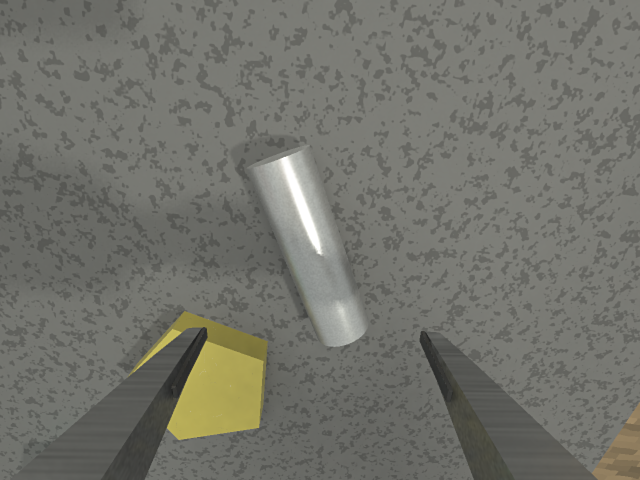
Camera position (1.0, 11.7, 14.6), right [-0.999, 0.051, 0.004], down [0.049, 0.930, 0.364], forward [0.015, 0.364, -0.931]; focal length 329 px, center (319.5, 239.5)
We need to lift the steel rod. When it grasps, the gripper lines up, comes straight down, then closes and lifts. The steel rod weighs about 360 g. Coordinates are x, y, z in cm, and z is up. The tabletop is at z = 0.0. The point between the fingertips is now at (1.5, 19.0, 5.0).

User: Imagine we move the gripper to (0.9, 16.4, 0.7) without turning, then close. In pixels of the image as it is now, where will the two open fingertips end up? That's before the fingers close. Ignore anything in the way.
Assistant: (242, 220) and (410, 224)

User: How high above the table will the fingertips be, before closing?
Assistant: 0.7 cm

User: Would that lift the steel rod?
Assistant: Yes

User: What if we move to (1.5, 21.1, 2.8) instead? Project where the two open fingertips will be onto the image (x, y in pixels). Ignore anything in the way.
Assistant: (233, 339) and (403, 342)

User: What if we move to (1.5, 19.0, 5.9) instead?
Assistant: (198, 348) and (427, 352)

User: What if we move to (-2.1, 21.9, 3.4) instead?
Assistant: (316, 360) and (491, 363)
